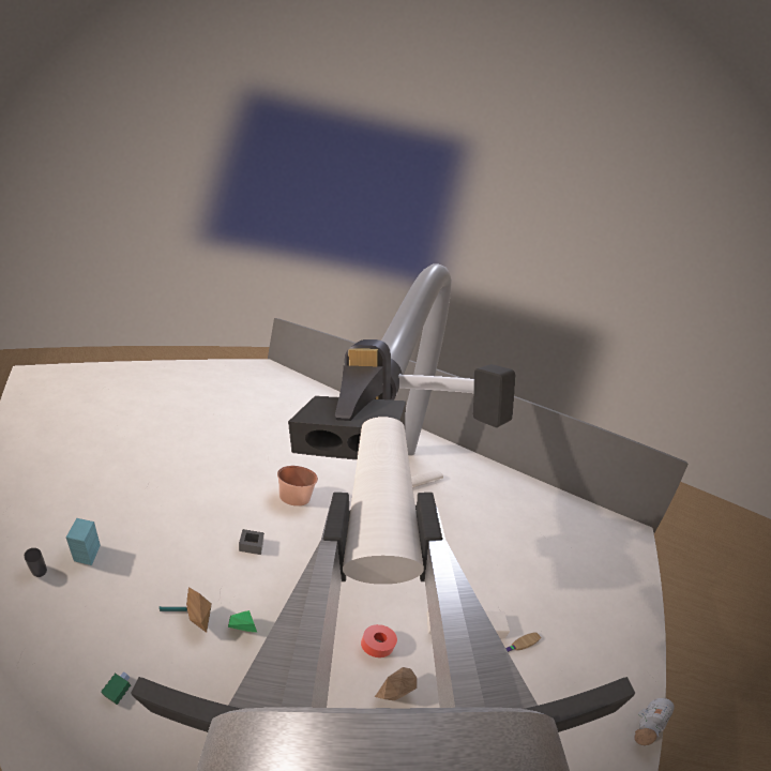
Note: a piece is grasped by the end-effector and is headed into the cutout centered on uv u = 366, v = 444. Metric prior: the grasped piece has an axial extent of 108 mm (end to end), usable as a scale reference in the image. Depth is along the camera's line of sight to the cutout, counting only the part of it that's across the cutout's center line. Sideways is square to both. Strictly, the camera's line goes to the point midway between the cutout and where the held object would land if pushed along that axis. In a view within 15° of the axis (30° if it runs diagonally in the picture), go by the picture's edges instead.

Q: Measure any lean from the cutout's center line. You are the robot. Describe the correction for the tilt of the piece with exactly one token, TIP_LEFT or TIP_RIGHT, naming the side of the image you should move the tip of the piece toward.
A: TIP_RIGHT
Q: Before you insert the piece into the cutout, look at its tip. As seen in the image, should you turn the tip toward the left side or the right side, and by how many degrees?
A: The right side, 9 degrees
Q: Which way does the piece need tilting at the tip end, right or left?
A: Right
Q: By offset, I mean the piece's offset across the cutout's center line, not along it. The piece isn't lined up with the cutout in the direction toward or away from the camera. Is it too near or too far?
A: Too near
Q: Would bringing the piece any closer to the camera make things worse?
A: Yes
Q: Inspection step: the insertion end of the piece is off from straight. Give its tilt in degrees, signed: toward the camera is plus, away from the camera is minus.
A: -4°
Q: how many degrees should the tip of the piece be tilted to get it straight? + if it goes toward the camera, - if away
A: +4°
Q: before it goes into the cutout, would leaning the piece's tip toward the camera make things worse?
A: no
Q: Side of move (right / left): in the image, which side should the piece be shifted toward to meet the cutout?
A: Left
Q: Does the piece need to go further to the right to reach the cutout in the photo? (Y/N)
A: N
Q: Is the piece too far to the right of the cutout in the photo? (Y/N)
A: Y
